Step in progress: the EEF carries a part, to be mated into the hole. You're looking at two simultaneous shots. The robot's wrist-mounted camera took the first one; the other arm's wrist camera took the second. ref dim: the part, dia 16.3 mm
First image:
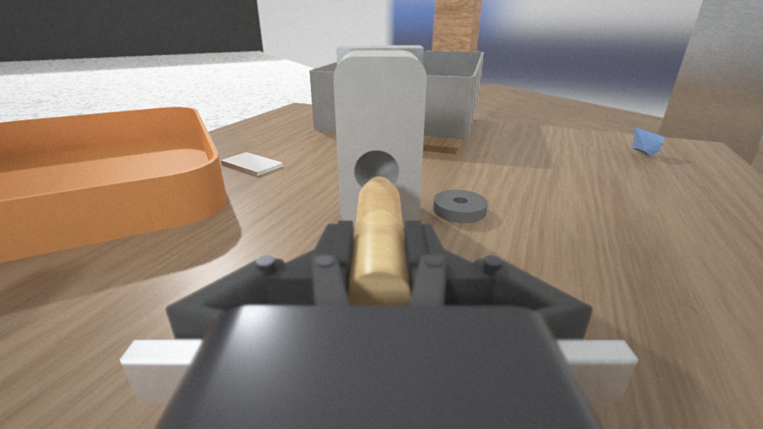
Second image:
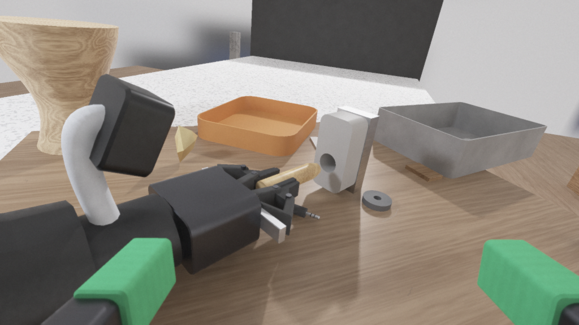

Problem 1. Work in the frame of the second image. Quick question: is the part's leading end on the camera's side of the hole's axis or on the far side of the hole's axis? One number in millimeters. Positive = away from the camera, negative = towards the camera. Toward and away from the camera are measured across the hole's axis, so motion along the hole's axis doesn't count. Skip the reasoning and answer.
-0.8
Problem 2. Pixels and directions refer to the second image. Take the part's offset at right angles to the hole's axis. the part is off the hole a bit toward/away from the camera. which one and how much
toward, 0.8 mm
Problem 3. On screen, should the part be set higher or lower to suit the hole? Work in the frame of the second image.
higher
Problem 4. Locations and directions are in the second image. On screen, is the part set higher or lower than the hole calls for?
lower
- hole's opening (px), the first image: [376, 171]
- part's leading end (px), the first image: [379, 189]
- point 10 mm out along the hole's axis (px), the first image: [376, 180]
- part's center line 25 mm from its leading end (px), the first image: [379, 217]
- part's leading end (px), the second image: [316, 168]
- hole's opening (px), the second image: [327, 163]
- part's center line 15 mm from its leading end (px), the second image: [306, 172]
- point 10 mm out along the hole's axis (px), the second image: [321, 165]
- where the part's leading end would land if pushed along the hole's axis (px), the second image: [328, 163]
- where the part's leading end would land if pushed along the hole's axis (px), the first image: [379, 172]
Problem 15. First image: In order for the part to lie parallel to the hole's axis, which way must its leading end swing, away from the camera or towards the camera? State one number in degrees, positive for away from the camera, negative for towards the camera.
0
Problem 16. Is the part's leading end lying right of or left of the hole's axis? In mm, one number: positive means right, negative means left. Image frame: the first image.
1.2
